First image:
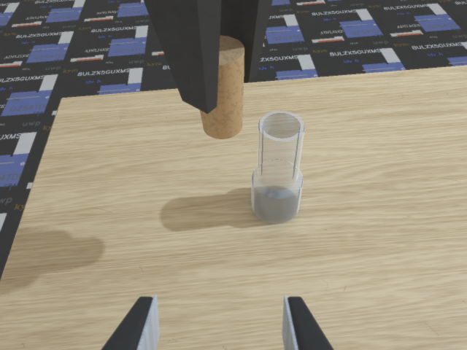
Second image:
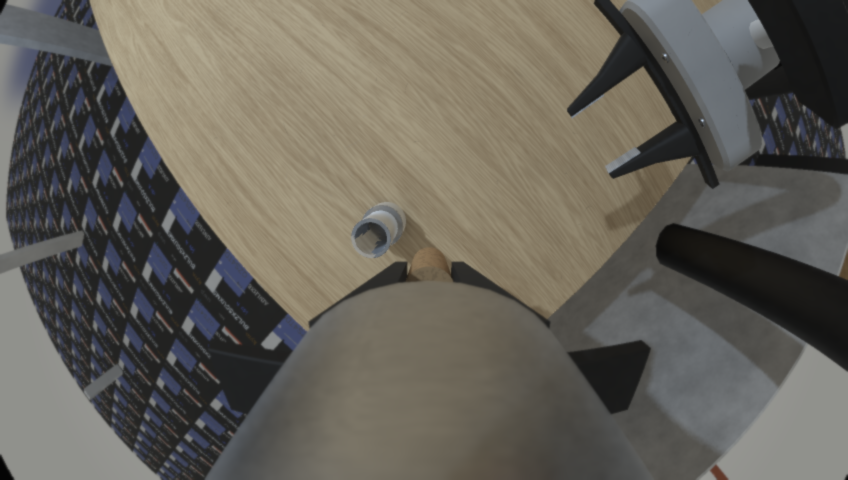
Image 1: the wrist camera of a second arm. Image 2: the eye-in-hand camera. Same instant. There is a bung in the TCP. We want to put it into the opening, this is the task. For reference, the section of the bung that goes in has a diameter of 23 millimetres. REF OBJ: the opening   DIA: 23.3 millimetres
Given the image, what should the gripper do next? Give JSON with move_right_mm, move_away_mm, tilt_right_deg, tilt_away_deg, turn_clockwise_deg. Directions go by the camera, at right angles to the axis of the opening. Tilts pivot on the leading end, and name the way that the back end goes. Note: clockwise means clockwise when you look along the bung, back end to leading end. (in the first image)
{"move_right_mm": 33.5, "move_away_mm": 26.1, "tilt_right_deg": 0, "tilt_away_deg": 0, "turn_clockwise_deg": 0}
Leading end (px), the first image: (222, 125)
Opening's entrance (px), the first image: (281, 125)
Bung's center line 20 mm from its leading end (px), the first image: (220, 95)
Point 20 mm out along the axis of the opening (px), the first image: (283, 99)
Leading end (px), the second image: (429, 263)
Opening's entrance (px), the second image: (370, 238)
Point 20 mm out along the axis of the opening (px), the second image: (364, 245)
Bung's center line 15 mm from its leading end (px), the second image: (429, 271)
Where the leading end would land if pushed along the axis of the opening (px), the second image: (429, 254)
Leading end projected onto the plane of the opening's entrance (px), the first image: (225, 155)

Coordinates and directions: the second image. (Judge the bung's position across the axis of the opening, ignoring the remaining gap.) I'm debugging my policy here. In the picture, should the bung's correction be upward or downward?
Upward

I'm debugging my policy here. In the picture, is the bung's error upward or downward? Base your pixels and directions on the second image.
Downward
